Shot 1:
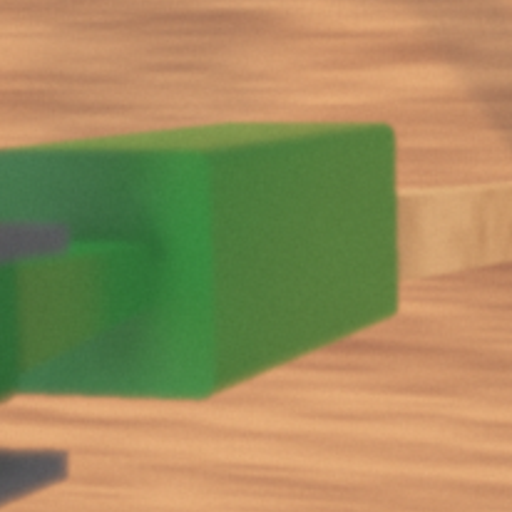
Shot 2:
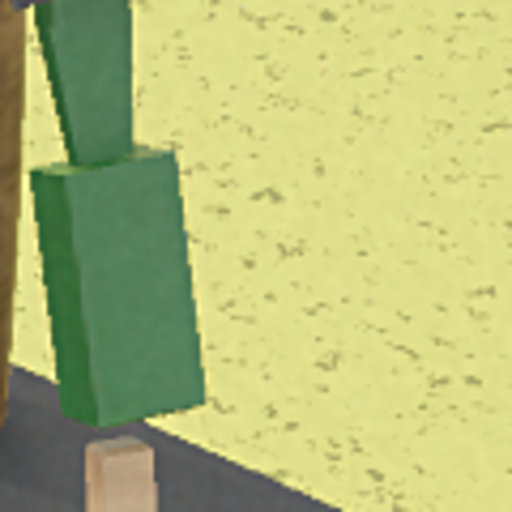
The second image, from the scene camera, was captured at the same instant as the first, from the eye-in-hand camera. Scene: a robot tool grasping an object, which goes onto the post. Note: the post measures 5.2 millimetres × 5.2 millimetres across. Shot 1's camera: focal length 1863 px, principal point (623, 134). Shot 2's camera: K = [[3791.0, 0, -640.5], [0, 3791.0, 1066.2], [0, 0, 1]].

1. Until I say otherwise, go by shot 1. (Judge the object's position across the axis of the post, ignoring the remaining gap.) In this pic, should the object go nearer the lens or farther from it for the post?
Nearer

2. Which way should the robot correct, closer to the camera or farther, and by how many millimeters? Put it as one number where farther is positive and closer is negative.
-1.2 mm

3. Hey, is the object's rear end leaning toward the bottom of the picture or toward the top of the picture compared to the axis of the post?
down

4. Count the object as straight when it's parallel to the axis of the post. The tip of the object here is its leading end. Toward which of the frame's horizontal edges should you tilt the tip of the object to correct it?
Toward the bottom edge

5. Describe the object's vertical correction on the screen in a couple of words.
Move it down

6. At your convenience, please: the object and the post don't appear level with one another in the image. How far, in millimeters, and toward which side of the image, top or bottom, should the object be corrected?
Toward the bottom, 1.5 mm

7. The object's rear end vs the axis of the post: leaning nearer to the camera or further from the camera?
nearer
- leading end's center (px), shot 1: (306, 219)
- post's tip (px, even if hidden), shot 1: (351, 239)
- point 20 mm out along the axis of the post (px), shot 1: (180, 261)
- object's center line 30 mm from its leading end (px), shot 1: (34, 289)
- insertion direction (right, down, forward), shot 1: [0.28, 0.00, 0.96]
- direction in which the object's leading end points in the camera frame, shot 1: [0.23, -0.06, 0.97]
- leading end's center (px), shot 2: (134, 410)
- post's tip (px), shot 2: (118, 443)
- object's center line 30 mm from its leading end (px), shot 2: (94, 103)
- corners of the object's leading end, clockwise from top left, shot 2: (59, 416), (168, 391), (211, 405), (98, 430)
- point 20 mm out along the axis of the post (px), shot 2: (107, 240)
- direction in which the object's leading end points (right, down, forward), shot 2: [0.19, 0.93, 0.31]
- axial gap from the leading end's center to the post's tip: 3.2 mm
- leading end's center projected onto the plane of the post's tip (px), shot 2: (135, 443)
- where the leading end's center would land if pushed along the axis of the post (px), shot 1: (330, 217)

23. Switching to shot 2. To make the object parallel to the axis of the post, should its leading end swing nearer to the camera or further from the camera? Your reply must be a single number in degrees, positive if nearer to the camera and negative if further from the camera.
-2

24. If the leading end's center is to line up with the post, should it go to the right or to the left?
left

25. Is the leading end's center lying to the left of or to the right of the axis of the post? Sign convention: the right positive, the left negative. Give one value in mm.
1.7
